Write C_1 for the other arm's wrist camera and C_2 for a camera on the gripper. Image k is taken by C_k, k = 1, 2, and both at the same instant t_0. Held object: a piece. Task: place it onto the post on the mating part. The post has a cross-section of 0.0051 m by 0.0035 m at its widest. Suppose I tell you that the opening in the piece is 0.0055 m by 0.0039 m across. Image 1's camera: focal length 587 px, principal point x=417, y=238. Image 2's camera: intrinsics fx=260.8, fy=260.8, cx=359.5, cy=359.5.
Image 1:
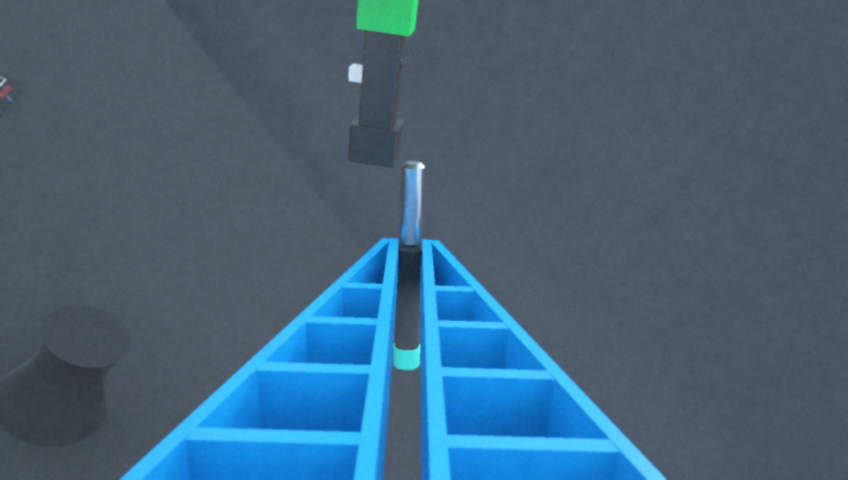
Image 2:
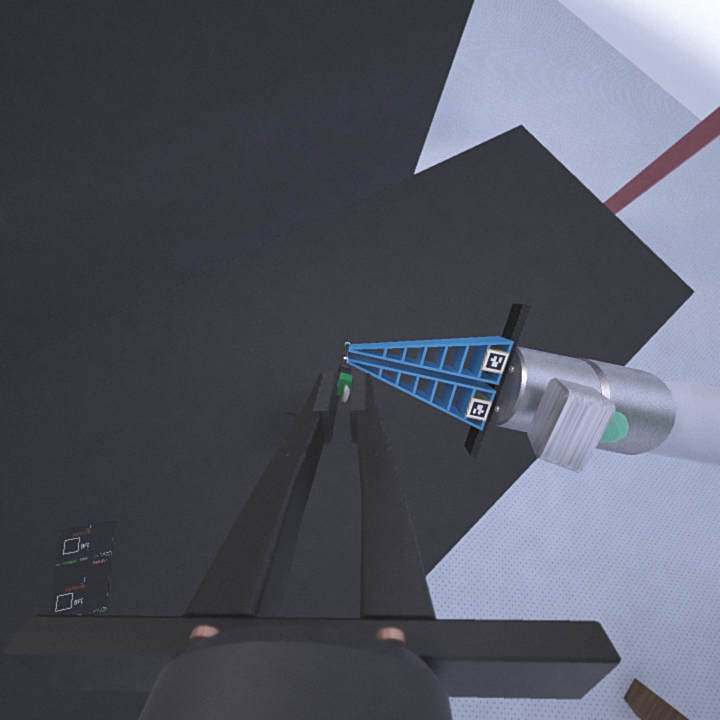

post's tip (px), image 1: x=412, y=162
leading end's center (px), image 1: x=374, y=158
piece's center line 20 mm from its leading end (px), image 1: x=382, y=66
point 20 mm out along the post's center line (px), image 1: x=415, y=70
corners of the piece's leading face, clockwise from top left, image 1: x=355, y=148, x=400, y=155, x=394, y=168, x=347, y=161
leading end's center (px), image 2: x=343, y=371
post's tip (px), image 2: x=345, y=360
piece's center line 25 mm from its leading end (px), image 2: x=344, y=380
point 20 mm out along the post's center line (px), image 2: x=344, y=368
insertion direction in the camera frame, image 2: [-0.02, -0.26, 0.96]
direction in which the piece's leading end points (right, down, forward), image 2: [-0.09, -0.19, 0.98]
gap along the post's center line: 0.7 mm
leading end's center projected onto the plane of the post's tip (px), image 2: x=343, y=371
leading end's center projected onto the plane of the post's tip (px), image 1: x=374, y=161

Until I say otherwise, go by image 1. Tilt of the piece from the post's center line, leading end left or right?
left

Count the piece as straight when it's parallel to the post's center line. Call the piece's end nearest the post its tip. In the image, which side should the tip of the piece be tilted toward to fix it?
Right

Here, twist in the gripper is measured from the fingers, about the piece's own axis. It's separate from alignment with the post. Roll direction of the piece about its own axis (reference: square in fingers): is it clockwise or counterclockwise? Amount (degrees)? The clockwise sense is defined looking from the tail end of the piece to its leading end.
19° clockwise

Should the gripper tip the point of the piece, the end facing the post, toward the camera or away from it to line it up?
Toward the camera

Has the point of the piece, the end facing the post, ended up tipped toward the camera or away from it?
Away from it

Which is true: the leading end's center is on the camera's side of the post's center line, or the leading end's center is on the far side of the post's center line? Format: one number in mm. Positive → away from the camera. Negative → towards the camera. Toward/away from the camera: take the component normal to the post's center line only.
0.3

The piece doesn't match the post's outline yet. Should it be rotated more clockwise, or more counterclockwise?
It should be rotated more counterclockwise.

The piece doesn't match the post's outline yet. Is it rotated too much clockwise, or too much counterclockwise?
It's rotated too much clockwise.
